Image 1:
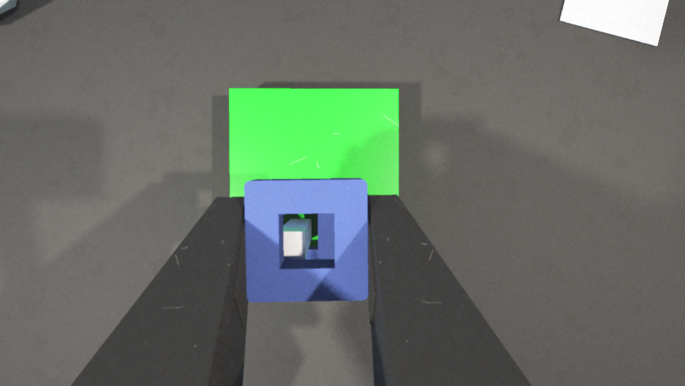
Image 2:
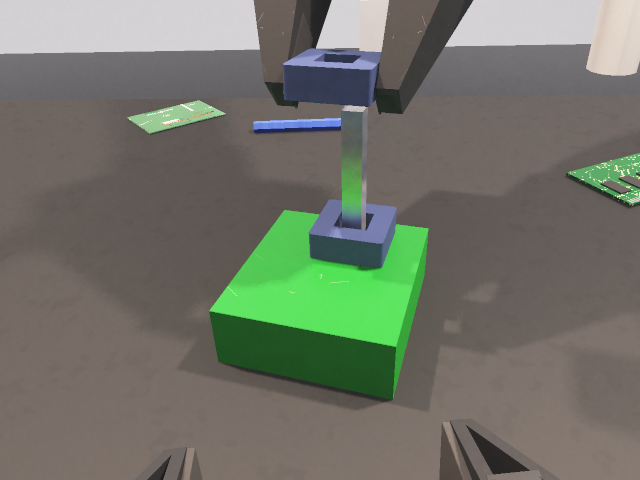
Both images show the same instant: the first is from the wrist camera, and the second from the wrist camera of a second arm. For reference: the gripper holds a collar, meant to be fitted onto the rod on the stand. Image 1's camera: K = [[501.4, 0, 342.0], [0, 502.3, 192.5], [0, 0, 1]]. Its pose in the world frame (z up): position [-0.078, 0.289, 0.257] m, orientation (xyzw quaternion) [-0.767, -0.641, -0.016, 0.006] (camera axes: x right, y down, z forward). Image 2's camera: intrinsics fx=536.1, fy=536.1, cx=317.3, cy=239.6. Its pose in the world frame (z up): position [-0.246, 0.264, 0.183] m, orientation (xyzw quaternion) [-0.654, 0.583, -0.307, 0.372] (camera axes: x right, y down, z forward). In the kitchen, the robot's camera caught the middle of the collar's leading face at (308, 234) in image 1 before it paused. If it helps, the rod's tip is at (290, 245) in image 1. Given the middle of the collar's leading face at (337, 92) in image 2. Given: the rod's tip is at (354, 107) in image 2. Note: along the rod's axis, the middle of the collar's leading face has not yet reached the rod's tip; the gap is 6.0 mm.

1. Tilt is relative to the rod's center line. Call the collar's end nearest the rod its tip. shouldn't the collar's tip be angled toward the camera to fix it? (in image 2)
no

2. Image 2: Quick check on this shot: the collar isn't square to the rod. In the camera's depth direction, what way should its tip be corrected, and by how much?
Away from the camera, 3°

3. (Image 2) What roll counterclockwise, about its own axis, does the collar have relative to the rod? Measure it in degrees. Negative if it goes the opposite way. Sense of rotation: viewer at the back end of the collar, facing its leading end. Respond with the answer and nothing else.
1

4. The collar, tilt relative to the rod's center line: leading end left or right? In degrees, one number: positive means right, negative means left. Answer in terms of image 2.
-1

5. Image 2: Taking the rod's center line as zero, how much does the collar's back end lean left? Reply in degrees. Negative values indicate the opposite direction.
-1

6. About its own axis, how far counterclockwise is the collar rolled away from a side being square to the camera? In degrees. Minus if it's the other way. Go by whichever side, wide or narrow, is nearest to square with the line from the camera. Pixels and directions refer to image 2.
-15
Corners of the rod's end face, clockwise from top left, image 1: (276, 231), (305, 231), (305, 259), (276, 260)
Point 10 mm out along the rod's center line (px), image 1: (288, 250)
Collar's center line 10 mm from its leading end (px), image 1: (307, 240)
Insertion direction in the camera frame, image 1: [-0.03, -0.01, 1.00]
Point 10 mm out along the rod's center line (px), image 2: (354, 78)
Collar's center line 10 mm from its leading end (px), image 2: (337, 62)
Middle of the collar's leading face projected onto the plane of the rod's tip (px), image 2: (337, 110)
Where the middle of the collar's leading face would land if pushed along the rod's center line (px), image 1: (309, 232)

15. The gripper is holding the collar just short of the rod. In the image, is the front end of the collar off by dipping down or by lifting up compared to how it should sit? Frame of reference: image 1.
up

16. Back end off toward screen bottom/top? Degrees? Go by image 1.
Toward screen bottom, 3°
